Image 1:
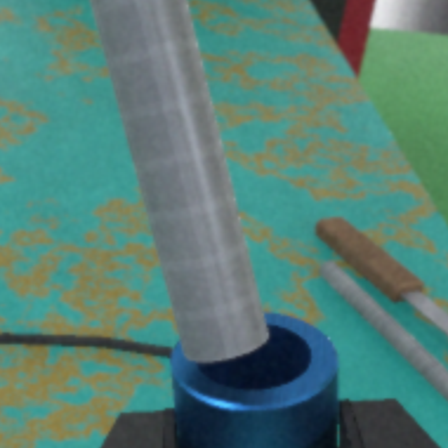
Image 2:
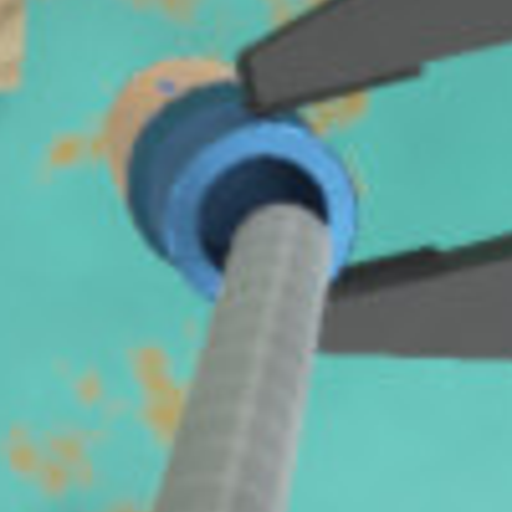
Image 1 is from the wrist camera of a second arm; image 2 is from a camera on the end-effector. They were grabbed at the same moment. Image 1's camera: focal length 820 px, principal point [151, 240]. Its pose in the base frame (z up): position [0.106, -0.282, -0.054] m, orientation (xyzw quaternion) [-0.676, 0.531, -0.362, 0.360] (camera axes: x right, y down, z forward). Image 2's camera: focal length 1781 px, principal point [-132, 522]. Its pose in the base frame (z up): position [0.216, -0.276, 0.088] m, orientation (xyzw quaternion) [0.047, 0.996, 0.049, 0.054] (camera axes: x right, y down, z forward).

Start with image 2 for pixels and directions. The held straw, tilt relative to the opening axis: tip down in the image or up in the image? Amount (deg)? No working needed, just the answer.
Up, 14 deg
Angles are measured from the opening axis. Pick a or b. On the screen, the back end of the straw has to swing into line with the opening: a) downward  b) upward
b
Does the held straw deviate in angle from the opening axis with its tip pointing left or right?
Right
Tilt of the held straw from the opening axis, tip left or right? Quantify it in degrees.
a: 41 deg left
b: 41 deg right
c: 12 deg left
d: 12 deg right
d
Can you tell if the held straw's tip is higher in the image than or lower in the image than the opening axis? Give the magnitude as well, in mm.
Lower, 3 mm
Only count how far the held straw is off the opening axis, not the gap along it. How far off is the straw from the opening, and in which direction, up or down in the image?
3 mm down
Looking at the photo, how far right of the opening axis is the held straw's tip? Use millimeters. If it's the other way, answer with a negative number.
2
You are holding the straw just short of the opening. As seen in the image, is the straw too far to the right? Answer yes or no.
Yes
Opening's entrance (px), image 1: [253, 354]
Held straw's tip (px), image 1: [226, 344]
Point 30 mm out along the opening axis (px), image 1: [244, 128]
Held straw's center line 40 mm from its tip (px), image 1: [143, 20]
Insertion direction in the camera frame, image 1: [0.09, 0.89, 0.45]
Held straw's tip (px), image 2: [282, 251]
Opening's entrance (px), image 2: [262, 221]
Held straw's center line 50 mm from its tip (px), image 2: [229, 471]
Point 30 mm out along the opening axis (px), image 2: [303, 264]
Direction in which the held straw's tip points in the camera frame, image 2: [0.28, -0.51, 0.82]
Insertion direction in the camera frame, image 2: [0.08, -0.30, 0.95]
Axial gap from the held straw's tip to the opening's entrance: 3 mm
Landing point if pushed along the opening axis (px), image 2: [278, 248]
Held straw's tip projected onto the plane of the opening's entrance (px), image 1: [227, 361]
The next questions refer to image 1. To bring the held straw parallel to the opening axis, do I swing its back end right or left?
Right
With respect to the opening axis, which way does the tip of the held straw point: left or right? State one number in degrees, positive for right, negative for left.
11
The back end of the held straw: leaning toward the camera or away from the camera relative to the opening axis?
Away
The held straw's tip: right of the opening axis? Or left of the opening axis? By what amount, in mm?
Left, 3 mm
